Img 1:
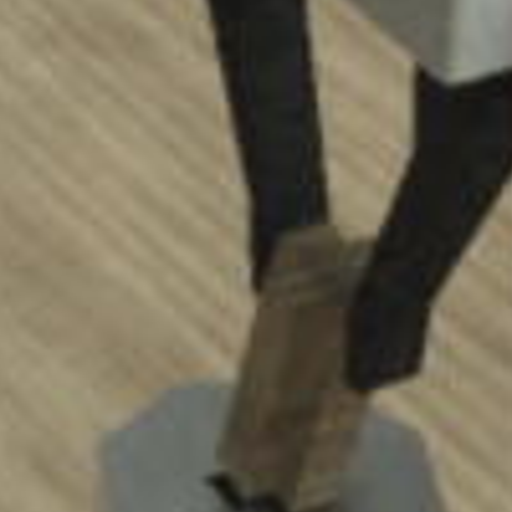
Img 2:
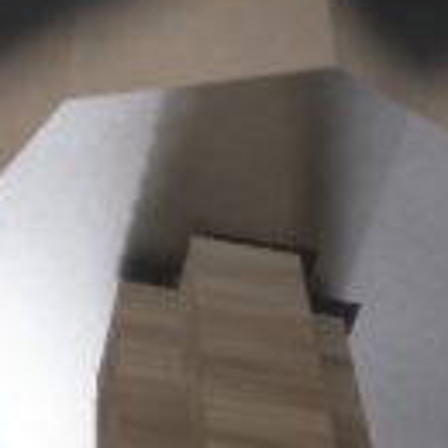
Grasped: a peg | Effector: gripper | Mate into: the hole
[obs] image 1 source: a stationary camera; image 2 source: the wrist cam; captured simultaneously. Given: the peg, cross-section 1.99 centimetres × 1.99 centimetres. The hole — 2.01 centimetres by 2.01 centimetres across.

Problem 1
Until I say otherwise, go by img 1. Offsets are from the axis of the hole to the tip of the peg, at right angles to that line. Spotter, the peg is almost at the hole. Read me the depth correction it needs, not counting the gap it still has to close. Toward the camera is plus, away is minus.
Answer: +1 mm
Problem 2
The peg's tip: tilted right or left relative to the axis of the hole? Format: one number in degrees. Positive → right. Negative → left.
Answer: -8
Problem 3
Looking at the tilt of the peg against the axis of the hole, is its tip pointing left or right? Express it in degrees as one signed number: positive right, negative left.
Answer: -8
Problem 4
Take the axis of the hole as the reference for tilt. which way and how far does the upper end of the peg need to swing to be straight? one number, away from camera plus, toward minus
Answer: +12°
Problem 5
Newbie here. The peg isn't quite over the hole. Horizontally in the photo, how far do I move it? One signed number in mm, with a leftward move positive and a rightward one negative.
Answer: +1 mm
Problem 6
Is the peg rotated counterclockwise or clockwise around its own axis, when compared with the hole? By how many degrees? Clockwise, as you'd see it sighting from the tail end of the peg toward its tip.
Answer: 0 deg
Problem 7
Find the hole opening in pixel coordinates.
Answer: (272, 477)
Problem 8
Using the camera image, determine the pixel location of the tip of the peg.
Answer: (282, 463)
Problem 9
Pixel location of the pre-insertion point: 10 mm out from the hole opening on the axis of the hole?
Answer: (275, 428)
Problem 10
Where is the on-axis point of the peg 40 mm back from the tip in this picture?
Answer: (328, 301)
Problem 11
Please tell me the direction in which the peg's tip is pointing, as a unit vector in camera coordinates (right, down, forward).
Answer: [-0.08, 0.74, 0.67]
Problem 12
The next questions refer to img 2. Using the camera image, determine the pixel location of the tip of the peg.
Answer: (219, 343)
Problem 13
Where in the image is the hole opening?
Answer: (237, 323)
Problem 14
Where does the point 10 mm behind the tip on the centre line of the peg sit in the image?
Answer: (226, 422)
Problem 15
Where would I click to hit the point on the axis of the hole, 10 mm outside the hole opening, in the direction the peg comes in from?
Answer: (239, 423)
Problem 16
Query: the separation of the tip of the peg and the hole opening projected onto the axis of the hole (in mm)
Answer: 2 mm
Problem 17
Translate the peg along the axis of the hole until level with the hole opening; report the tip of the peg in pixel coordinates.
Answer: (219, 320)
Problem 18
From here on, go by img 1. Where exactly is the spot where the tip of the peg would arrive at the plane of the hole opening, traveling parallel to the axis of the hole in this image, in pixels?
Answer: (281, 475)
